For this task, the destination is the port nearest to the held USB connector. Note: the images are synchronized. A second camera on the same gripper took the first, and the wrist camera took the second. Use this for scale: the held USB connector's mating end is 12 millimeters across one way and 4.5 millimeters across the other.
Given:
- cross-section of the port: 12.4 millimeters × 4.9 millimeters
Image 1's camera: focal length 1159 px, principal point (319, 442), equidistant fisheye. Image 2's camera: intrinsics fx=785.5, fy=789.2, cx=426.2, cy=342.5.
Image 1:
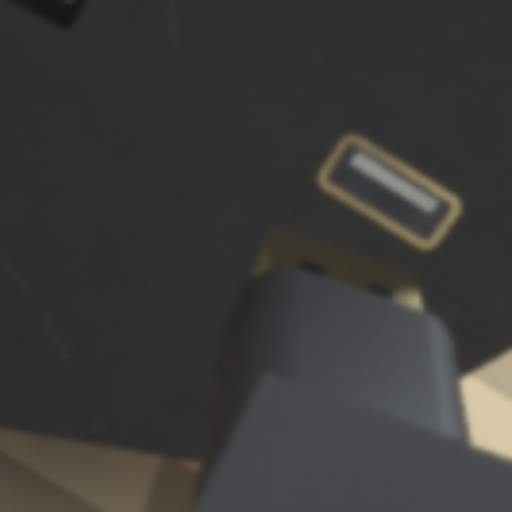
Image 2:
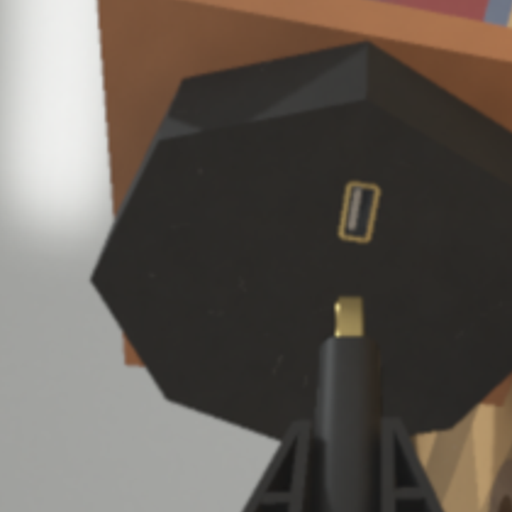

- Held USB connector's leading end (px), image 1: (335, 273)
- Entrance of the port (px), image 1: (389, 192)
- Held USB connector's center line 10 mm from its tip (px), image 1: (336, 334)
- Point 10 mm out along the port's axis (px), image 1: (390, 227)
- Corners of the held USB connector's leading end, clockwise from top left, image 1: (271, 224), (418, 274), (396, 321), (253, 274)
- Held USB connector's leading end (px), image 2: (352, 322)
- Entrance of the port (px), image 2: (358, 212)
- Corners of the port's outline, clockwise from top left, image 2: (351, 185), (375, 188), (366, 238), (342, 235)
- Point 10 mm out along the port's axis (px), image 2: (357, 242)
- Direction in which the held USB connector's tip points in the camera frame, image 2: [-0.06, -0.66, 0.75]
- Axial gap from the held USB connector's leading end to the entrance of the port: 27 mm
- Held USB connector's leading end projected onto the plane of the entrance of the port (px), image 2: (355, 232)
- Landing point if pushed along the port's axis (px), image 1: (346, 166)
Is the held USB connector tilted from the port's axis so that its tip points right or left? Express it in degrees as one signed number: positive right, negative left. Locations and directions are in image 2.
-1
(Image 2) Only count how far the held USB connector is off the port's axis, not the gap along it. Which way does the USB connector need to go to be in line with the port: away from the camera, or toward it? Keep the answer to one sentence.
It needs to go toward the camera.
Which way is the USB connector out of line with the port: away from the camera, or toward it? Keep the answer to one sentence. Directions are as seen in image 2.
It is out of line away from the camera.
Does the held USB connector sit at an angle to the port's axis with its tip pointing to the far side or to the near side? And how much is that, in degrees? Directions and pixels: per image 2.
3° to the far side
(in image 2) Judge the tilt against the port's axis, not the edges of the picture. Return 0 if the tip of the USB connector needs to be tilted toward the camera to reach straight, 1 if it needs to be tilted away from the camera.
0
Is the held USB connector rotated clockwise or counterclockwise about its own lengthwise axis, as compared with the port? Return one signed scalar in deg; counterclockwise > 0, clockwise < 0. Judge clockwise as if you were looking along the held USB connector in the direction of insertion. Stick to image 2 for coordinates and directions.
12
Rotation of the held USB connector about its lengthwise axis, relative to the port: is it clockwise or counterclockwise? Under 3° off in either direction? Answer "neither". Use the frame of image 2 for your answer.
Counterclockwise
